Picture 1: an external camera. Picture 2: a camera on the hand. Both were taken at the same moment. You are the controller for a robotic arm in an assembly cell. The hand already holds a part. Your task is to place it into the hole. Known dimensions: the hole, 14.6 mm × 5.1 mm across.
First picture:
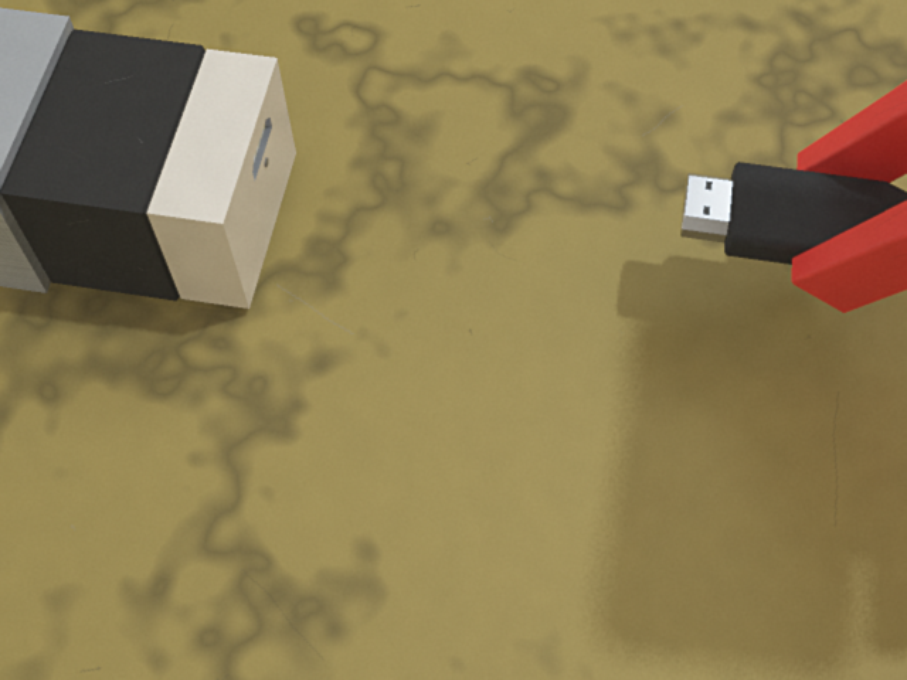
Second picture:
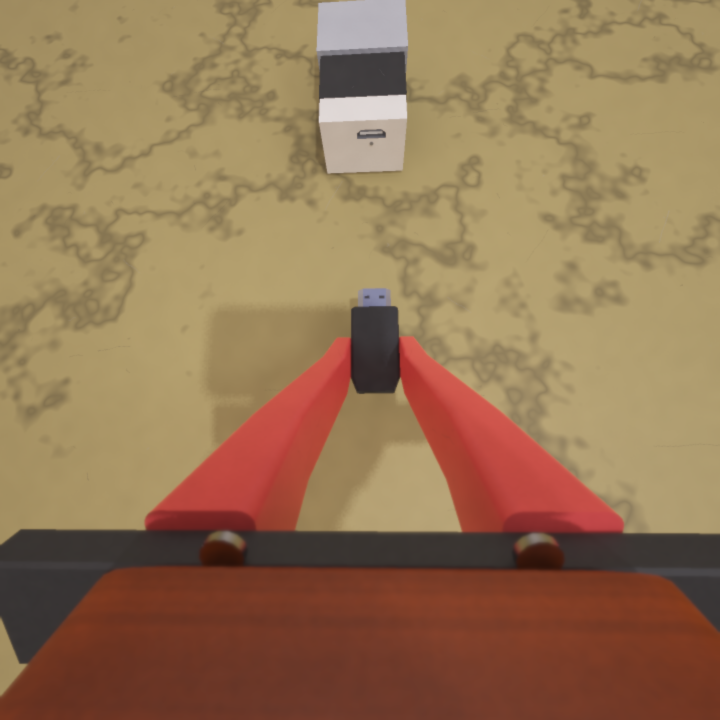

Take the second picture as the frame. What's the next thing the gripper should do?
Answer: It's lined up and straight, so guide it straight in.
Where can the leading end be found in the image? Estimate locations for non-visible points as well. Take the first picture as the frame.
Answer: (684, 201)
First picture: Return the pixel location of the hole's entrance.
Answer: (261, 146)
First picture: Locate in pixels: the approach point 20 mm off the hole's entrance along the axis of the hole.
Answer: (356, 158)
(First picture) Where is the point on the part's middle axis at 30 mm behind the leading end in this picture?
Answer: (836, 222)
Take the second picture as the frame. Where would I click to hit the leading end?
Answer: (374, 290)
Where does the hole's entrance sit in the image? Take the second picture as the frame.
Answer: (371, 134)
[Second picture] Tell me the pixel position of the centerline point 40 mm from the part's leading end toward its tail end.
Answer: (375, 380)
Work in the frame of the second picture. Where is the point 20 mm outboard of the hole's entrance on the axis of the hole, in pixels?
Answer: (371, 165)
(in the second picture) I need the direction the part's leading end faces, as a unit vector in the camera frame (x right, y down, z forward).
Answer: [0.00, -0.96, 0.29]
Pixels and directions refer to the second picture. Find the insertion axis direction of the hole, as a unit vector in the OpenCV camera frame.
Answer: [0.00, -0.96, 0.29]
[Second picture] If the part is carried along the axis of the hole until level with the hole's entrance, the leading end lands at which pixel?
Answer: (371, 134)
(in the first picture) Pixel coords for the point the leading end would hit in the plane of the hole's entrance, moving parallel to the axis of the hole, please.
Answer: (262, 145)
